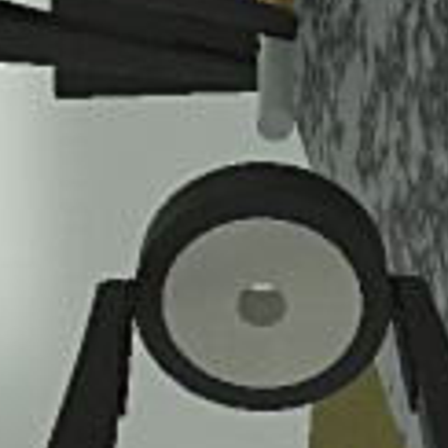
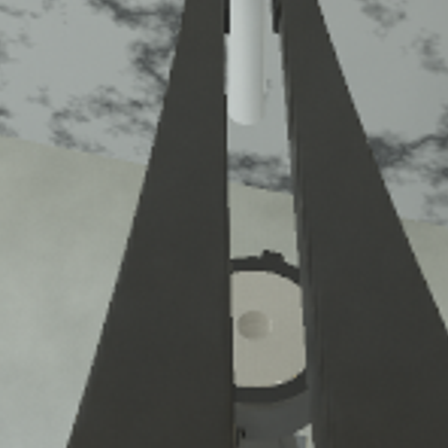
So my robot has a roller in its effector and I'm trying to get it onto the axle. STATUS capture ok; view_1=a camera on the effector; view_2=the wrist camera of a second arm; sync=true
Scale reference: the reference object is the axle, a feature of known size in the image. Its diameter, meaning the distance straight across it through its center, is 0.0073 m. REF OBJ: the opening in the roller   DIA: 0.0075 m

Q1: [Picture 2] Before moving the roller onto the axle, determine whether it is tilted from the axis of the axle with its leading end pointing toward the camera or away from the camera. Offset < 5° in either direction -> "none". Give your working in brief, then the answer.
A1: Leading end at (254, 325)
10 mm back along its center line: (254, 356)
If it were straight, that would be at (254, 356)
The difference has a component of 0.0 px toward the camera
At about 4.0 px/mm, that's 0.0 / 4.0 = 0.0 mm
Its tail end leans asin(0.0 / 10) = 0° that way
Final answer: none
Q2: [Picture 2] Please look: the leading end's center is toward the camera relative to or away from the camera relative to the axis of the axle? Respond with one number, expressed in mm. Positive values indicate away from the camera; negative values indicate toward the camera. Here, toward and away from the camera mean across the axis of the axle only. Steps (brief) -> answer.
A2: Picture 2: leading end at (254, 325), axle at (247, 111)
Picture 1: leading end at (262, 270), axle at (274, 125)
Let g be the gap along the axis, d the offset away from picture 2's camera, and s the offset to the right in picture 2
s ≈ 1.5 mm
In picture 2 it looks 44.8 mm out along the axis: 0.75 g - 0.66 d = 44.8
In picture 1 it looks -1.6 mm across the axis (right is positive): 0.98 d + 0.2 s = -1.6
Solving: g = 58.0 mm, d = -1.9 mm
Final answer: -1.9
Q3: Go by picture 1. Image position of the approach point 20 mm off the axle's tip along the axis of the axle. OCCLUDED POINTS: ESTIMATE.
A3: (274, 171)
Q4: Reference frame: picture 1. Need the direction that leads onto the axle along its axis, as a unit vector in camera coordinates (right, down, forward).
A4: [0.05, -0.42, 0.91]
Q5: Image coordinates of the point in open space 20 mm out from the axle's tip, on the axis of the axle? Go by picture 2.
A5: (247, 187)
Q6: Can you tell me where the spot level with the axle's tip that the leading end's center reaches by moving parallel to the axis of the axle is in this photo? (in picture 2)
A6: (254, 118)
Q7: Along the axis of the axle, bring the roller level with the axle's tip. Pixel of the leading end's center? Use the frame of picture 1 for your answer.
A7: (267, 116)
